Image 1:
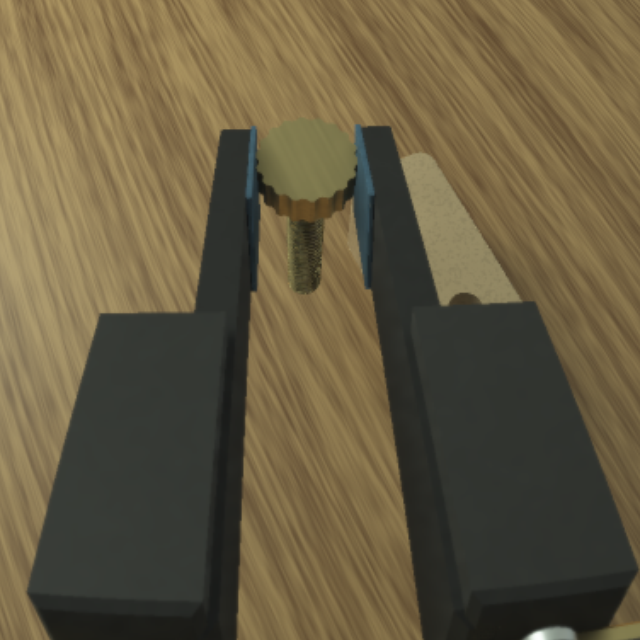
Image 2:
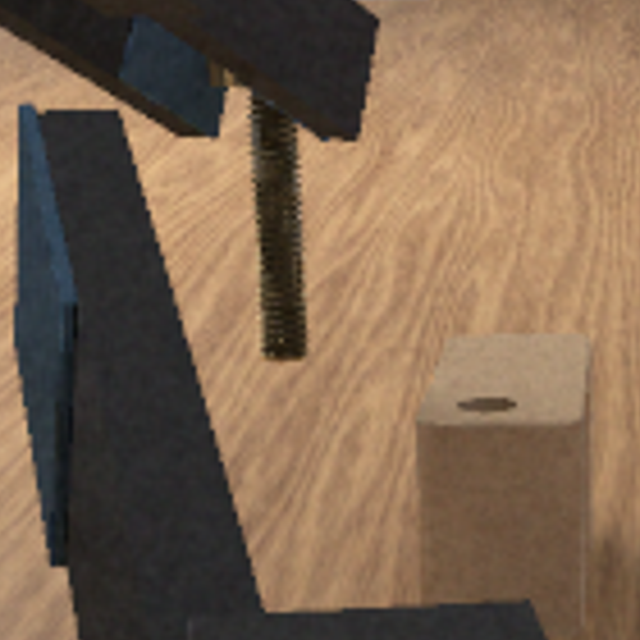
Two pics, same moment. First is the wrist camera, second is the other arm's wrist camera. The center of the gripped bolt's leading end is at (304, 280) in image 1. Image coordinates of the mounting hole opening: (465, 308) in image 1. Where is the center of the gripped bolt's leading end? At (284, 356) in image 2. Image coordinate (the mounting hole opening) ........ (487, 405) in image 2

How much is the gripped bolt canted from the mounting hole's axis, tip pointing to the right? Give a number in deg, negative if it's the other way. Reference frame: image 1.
-1
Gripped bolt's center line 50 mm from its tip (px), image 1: (307, 158)
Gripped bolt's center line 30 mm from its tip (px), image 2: (275, 164)
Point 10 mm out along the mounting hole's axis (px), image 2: (485, 336)
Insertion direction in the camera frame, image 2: [0.09, 0.98, 0.19]
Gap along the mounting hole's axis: 2.4 mm
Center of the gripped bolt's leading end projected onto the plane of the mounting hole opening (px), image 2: (285, 371)
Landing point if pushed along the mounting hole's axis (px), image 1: (304, 284)

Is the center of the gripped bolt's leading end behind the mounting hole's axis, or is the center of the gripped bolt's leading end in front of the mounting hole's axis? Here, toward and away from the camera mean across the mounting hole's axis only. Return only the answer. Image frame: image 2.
Behind

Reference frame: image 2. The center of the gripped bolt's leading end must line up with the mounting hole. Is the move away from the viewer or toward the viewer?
Toward
